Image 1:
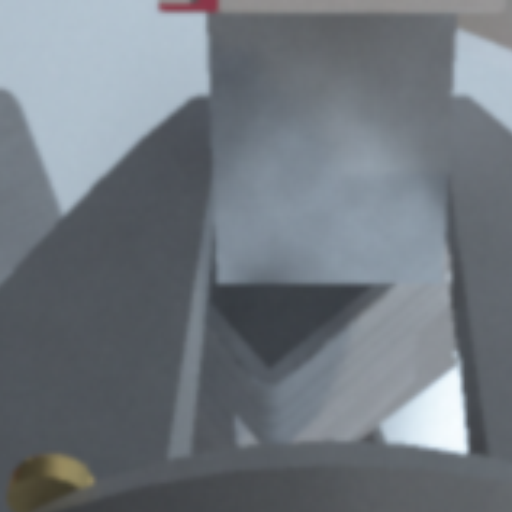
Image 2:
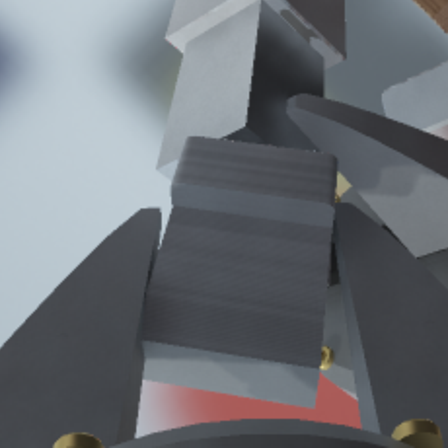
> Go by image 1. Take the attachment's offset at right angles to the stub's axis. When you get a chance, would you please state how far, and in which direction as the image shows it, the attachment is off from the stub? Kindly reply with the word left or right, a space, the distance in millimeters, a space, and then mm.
left 5 mm

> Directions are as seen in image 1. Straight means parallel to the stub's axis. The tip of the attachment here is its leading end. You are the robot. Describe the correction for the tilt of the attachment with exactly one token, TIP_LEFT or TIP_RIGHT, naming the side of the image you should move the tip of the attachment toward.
TIP_RIGHT

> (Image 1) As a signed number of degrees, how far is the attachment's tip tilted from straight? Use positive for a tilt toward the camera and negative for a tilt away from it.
+4°

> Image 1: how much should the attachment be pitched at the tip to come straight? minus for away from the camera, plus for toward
-4°

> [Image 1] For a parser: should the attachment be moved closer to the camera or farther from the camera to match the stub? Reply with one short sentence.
It should be moved farther from the camera.

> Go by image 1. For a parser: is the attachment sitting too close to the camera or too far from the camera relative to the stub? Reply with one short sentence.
It is too close to the camera.

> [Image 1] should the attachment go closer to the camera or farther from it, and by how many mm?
farther from the camera, 1 mm
